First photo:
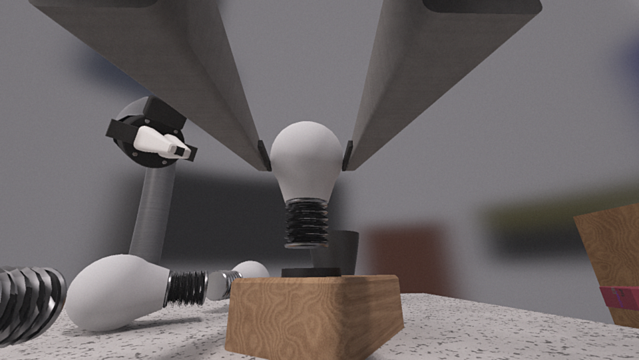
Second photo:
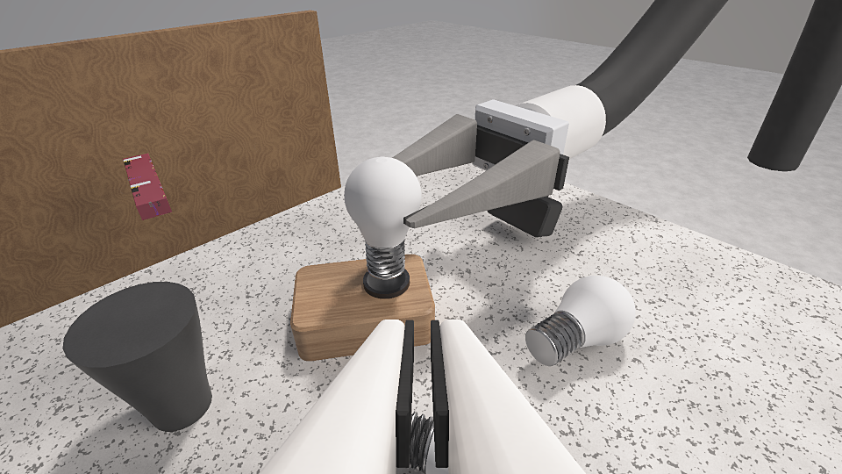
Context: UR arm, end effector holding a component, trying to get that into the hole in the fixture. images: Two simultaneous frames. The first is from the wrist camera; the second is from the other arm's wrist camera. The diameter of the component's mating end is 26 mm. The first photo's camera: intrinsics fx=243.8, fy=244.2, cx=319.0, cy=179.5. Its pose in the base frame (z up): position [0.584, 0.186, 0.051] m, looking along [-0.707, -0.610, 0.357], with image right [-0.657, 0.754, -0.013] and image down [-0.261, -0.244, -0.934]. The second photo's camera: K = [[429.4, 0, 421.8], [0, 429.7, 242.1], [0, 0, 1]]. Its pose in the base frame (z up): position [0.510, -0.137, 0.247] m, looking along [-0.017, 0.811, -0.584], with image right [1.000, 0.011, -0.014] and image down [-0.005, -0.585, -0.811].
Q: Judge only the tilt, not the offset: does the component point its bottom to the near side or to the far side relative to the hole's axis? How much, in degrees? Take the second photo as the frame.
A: 1° to the near side
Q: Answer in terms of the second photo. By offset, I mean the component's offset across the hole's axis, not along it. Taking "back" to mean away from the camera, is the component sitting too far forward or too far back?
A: too far forward
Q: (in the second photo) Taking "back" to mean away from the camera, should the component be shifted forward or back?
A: back
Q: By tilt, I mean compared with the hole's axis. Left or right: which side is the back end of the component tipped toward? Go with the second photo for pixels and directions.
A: Right
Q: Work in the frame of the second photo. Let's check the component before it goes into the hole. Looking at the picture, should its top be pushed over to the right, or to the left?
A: Left
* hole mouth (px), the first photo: [311, 268]
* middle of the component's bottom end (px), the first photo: [306, 247]
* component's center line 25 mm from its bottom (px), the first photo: [306, 204]
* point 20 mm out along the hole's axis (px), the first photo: [311, 231]
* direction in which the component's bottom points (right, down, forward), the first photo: [0.01, 0.95, -0.32]
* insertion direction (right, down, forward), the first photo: [0.01, 0.93, -0.36]
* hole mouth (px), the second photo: [386, 278]
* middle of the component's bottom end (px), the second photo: [386, 268]
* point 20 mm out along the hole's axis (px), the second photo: [384, 255]
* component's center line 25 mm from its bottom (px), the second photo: [384, 237]
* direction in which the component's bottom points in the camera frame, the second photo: [-0.02, 0.83, 0.56]
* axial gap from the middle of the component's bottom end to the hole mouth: 11 mm
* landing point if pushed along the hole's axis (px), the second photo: [387, 281]
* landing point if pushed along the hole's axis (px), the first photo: [306, 268]
